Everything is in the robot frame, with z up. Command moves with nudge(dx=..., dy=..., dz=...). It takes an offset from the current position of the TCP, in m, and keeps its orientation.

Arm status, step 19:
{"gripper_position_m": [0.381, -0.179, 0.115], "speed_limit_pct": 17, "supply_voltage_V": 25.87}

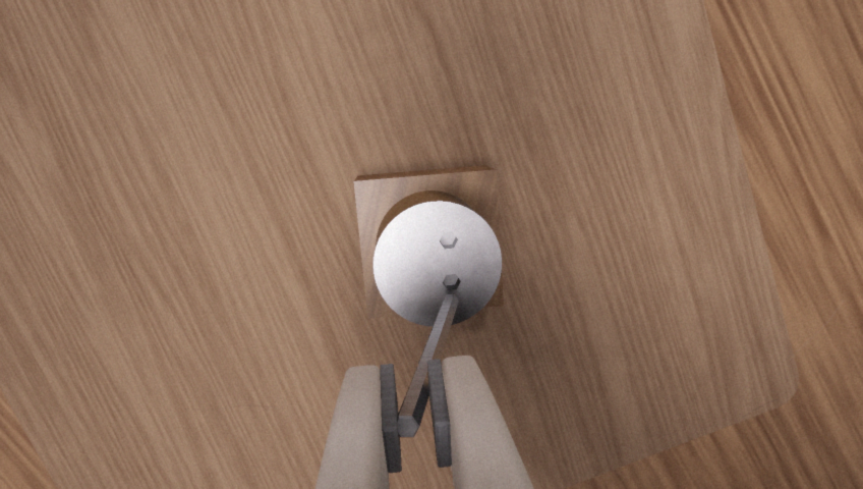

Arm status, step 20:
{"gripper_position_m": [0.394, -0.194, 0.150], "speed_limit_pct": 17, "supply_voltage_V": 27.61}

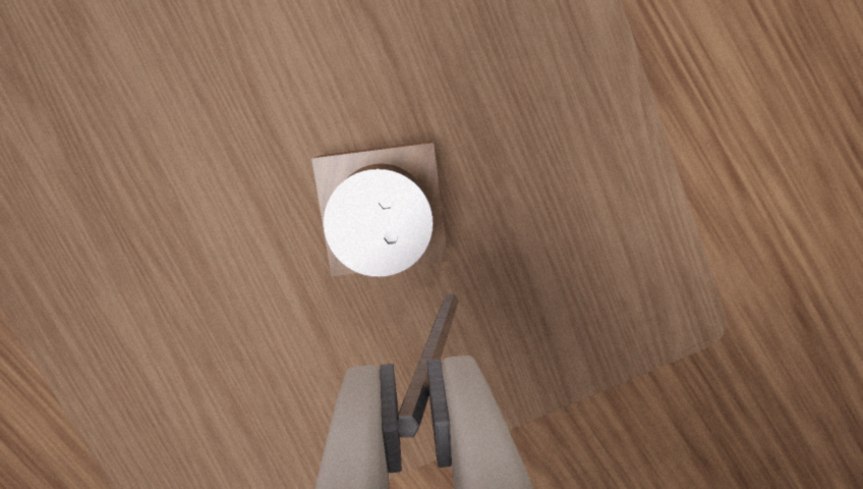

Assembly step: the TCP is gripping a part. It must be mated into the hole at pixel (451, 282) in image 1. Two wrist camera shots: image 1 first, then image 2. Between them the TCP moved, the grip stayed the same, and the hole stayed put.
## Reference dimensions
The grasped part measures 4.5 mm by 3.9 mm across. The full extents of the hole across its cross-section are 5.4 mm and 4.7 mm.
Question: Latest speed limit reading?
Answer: 17%
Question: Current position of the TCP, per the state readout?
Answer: [0.394, -0.194, 0.150]
